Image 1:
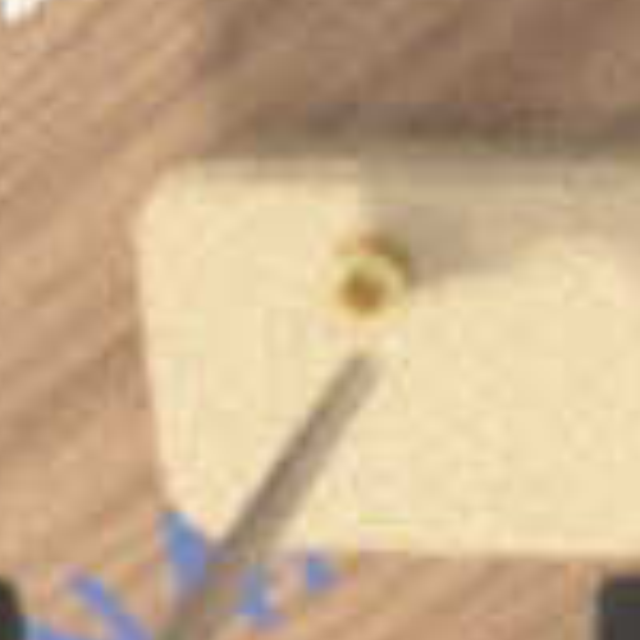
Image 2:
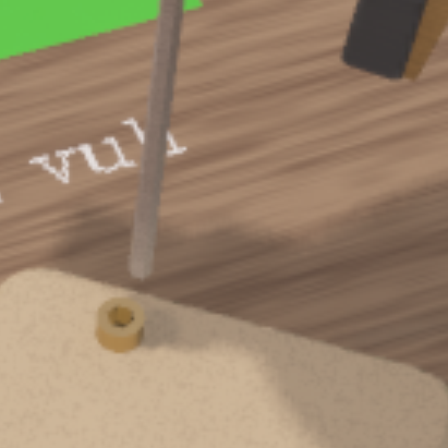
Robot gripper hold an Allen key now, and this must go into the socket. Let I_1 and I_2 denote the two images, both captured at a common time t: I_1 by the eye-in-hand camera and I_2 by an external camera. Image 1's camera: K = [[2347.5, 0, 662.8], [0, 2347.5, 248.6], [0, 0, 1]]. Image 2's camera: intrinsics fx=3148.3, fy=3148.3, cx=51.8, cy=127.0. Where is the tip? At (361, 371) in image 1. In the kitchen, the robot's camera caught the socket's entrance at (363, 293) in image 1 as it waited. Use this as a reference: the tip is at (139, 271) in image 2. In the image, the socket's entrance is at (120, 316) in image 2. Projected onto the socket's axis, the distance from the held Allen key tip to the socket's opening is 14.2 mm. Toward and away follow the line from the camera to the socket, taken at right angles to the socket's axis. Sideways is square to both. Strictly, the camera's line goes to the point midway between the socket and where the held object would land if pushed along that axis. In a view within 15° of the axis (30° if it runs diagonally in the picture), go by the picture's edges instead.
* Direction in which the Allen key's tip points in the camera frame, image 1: [0.08, -0.27, 0.96]
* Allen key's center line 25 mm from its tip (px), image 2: (153, 158)

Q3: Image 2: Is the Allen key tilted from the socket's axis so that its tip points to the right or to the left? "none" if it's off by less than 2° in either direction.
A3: none

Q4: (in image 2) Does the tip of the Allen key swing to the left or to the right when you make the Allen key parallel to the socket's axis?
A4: Right
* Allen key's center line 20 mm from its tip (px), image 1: (303, 459)
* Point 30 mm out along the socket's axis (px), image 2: (129, 200)

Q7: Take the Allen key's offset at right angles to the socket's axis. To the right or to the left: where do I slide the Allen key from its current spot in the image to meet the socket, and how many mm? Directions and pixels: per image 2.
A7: To the left, 2 mm

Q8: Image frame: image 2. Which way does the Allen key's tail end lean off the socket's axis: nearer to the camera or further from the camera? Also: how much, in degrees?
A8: 6° further

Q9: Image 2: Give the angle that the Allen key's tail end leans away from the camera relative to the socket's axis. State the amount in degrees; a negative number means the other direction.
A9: 6

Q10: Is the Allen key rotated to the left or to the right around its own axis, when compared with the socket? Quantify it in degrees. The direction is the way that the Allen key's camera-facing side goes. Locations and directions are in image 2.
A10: Hard to tell from this view: somewhere between 34° left and 4° right. A closer look or another angle would help.
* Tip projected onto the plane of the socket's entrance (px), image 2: (135, 325)
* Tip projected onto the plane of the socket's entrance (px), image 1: (394, 302)
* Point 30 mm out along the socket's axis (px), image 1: (281, 450)

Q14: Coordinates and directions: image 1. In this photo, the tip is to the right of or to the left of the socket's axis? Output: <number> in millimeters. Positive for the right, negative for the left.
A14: 3

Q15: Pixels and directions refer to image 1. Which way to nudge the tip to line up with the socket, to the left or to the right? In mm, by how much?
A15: 3 mm left
